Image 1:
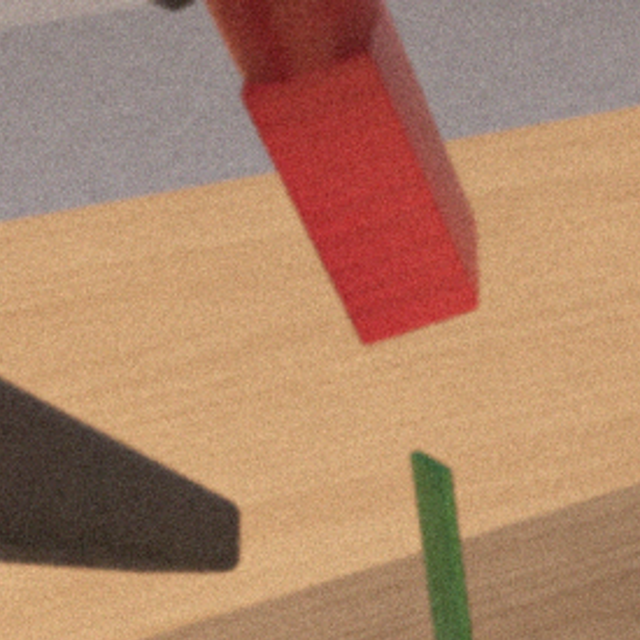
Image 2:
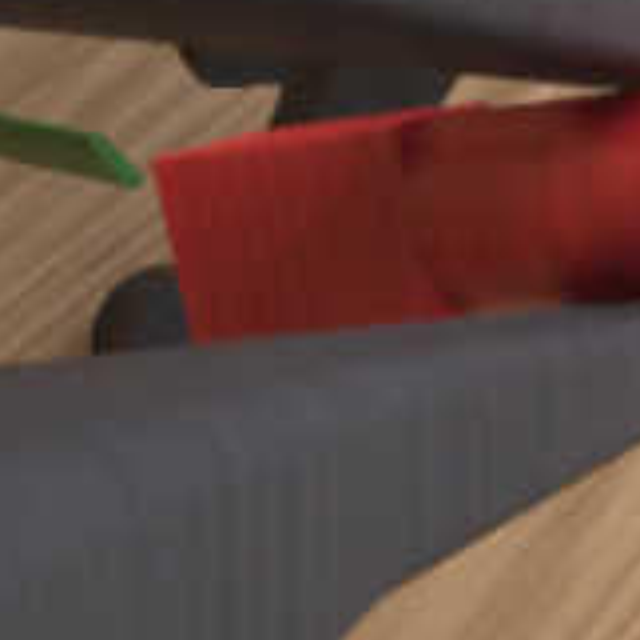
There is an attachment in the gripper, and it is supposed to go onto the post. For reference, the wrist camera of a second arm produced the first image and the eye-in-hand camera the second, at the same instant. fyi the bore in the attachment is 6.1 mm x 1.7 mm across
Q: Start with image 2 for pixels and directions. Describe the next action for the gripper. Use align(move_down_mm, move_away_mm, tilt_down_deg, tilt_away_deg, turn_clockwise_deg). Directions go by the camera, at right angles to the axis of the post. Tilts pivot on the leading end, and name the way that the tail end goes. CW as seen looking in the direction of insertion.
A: align(-4.0, -1.0, 15, -10, -36)
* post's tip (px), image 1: (430,461)
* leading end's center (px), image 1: (421,283)
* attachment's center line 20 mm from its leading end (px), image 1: (320,60)
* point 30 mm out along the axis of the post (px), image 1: (383,100)
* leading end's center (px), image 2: (221,242)
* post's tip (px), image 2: (117,161)
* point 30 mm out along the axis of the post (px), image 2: (360,215)
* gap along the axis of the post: 14 mm
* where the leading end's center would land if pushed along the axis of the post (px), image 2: (114,216)
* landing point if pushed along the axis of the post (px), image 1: (441,439)
